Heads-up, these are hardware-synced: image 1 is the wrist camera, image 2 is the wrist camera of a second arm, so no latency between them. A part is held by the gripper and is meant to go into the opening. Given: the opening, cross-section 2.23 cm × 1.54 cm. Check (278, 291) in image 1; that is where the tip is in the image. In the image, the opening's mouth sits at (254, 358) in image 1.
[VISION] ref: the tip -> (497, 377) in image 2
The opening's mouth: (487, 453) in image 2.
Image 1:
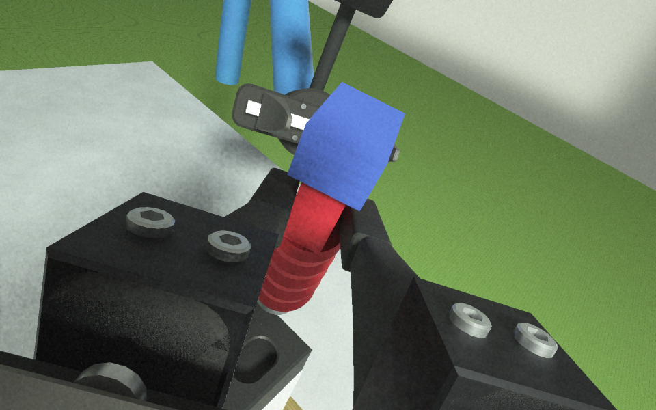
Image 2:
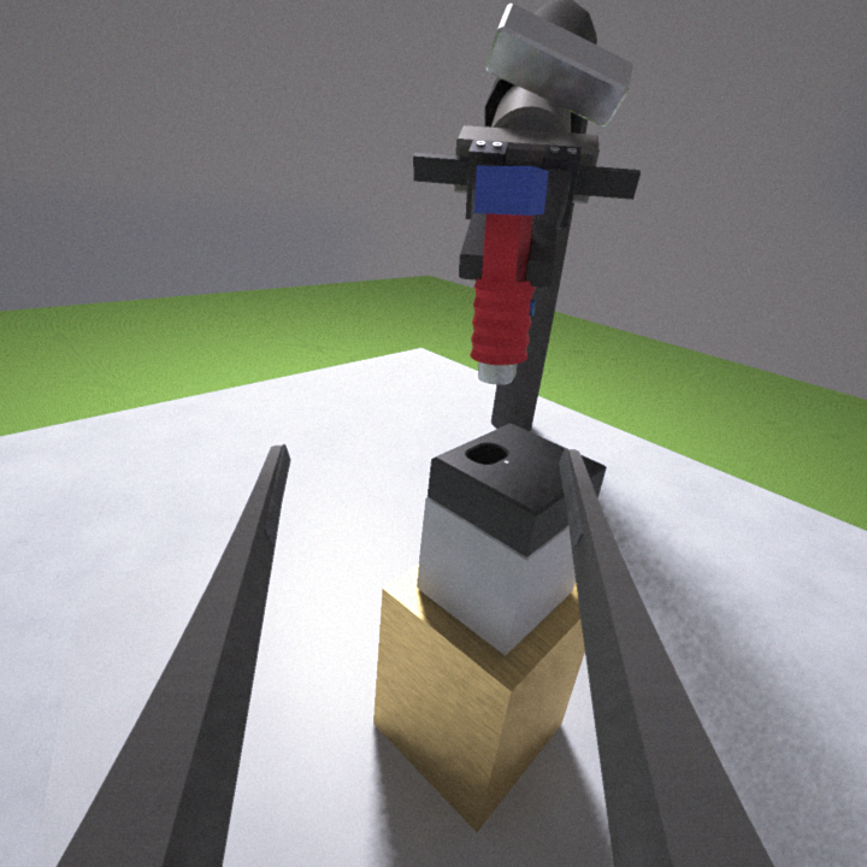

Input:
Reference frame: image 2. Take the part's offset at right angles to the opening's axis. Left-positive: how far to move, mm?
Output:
-1.2 mm
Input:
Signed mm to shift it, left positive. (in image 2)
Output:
-1.2 mm
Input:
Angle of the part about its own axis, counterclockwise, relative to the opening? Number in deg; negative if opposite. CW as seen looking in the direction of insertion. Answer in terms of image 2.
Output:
23
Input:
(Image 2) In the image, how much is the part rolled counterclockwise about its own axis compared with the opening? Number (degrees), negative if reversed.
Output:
23
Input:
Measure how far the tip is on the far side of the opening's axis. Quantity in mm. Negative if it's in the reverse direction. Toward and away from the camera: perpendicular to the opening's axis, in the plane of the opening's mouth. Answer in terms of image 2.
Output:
-7.0
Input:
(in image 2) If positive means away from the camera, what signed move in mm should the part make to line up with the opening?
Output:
+7.0 mm
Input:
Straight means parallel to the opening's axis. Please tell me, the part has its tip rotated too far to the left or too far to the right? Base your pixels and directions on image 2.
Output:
Too far to the right.
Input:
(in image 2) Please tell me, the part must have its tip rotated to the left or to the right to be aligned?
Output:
To the left.
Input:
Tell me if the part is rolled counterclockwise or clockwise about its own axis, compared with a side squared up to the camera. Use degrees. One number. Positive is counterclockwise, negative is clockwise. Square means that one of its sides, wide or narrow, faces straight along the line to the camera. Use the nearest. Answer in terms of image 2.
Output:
-12
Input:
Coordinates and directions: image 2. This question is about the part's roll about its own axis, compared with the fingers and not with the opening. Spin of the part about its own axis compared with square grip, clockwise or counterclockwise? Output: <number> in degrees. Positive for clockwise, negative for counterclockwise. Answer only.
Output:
10
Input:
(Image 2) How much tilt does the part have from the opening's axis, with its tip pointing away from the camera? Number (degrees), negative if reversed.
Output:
-2
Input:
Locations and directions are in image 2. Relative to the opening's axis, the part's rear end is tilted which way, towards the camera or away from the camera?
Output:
away
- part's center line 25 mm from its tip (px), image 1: (297, 253)
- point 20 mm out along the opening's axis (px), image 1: (262, 335)
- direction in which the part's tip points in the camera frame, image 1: [-0.34, 0.70, 0.63]
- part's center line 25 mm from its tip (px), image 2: (501, 320)
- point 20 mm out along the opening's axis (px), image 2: (493, 416)
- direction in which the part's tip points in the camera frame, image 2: [-0.03, 0.91, 0.42]
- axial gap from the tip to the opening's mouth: 42.1 mm
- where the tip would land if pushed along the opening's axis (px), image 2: (483, 459)
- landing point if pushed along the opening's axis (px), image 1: (261, 345)
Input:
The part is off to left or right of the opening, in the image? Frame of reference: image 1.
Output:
Right
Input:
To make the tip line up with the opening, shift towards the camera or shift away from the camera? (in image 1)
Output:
towards
